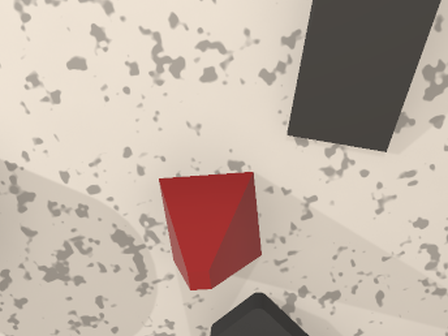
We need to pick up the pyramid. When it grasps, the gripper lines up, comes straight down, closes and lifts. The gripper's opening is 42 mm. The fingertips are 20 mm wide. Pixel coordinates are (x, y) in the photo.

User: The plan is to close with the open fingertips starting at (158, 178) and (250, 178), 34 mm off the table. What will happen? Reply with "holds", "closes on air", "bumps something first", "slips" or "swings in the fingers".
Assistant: closes on air
